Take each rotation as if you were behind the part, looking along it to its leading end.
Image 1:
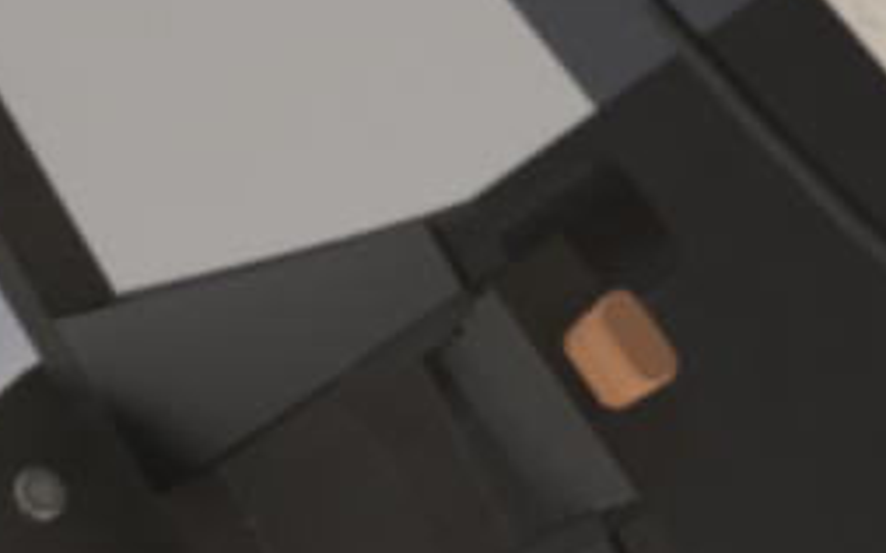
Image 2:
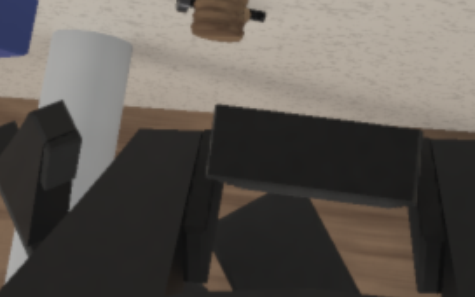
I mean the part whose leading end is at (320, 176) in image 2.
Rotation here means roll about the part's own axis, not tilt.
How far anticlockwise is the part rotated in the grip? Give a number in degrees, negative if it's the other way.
-5
